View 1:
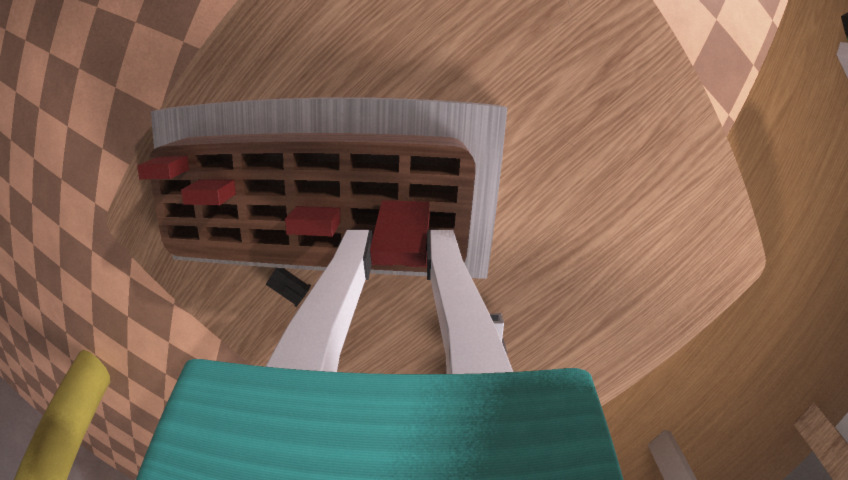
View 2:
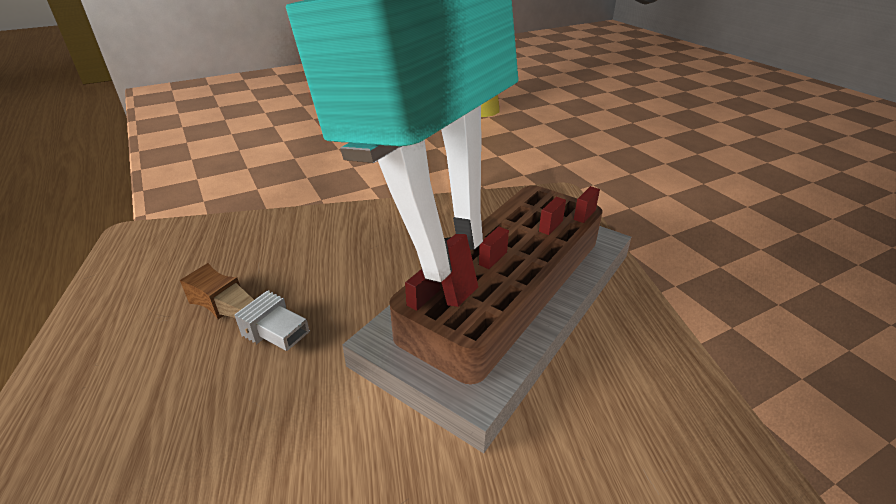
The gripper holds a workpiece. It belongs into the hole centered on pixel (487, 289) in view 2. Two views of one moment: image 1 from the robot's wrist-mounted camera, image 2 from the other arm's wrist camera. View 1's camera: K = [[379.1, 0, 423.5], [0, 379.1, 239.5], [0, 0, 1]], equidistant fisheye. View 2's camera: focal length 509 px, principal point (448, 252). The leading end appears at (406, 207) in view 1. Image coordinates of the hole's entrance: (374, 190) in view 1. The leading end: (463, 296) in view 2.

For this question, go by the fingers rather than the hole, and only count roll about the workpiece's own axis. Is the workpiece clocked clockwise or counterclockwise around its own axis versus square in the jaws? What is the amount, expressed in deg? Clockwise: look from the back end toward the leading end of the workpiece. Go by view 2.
0°

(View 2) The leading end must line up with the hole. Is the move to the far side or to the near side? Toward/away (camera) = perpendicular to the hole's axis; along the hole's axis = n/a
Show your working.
View 2: leading end at (463, 296), hole at (487, 289)
View 1: leading end at (406, 207), hole at (374, 190)
Let g be the gap along the axis, d the offset away from view 2's camera, and s the offset to the right in view 2
s ≈ -13.7 mm
In view 2 it looks -5.0 mm out along the axis: 0.76 g + 0.65 d + 0.02 s = -5.0
In view 1 it looks 16.5 mm across the axis (right is positive): -0.59 d - 0.81 s = 16.5
Solving: g = 1.6 mm, d = -9.2 mm
So: Far side

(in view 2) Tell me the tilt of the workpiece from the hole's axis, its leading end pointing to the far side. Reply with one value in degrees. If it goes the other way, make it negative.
-12

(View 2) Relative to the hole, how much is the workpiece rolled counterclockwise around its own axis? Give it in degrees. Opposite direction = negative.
3
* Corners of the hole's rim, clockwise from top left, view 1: (350, 181), (398, 183), (397, 199), (350, 198)
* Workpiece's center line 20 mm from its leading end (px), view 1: (401, 235)
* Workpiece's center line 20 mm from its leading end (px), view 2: (455, 265)
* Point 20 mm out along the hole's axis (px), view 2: (489, 261)
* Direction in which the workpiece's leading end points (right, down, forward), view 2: [0.22, 0.89, 0.40]
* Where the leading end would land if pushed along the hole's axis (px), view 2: (463, 298)
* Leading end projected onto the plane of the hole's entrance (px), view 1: (406, 206)
